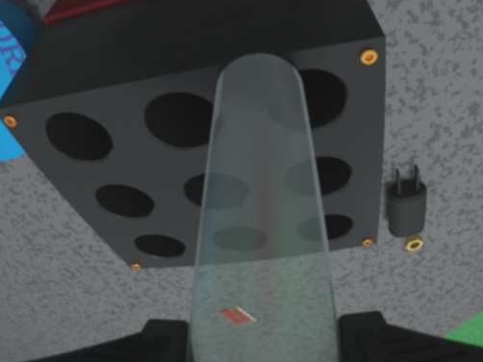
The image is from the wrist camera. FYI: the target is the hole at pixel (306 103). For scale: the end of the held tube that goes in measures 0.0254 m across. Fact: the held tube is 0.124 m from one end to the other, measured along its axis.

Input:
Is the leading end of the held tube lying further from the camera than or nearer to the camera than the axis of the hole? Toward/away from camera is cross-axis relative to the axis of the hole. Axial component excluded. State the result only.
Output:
nearer

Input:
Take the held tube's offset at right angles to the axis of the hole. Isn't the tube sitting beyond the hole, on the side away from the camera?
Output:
No

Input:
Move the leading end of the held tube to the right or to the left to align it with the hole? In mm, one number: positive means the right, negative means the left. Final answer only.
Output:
13.9

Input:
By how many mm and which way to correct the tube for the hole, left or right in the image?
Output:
13.9 mm right

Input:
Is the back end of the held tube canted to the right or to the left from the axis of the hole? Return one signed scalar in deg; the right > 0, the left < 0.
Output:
0

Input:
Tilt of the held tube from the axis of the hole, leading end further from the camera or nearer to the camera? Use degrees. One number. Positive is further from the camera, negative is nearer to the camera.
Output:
6

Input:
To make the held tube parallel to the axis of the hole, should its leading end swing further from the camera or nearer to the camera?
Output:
nearer
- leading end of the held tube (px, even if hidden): (259, 89)
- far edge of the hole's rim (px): (308, 131)
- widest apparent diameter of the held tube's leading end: 77 px
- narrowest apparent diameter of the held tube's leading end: 63 px
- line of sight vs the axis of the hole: 43 degrees
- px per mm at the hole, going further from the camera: 2.3
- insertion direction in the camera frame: [-0.01, -0.65, 0.76]
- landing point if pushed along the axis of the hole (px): (259, 82)
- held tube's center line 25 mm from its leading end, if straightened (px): (262, 153)
